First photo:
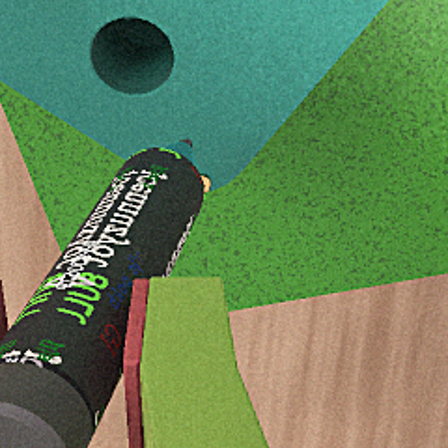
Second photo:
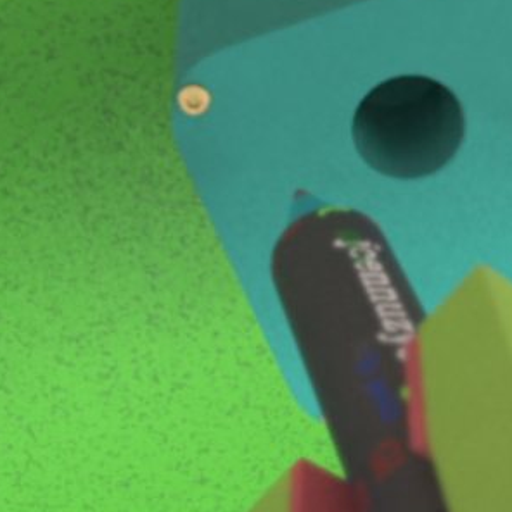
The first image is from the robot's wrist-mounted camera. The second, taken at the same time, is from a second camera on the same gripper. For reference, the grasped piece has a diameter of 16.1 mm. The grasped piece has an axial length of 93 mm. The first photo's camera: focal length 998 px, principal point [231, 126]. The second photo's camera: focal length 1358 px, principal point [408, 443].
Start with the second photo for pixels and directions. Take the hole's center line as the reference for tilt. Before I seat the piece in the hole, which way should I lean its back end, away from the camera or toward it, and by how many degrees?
Away from the camera, by 2 degrees.

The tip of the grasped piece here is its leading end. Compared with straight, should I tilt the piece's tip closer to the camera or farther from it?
Closer to the camera.

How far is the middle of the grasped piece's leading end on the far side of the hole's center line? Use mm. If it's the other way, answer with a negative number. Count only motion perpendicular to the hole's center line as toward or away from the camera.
0.5
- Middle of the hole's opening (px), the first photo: [132, 57]
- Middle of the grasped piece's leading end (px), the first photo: [187, 142]
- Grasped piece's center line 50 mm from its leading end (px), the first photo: [113, 270]
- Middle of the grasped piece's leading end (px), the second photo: [299, 193]
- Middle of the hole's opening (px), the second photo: [408, 129]
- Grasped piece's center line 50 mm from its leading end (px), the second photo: [382, 379]
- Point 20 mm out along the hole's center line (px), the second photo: [423, 194]
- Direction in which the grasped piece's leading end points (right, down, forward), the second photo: [-0.26, -0.57, 0.78]
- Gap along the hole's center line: 13.3 mm
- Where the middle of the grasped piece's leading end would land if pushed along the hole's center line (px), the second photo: [295, 150]
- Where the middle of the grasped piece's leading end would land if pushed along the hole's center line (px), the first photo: [193, 111]
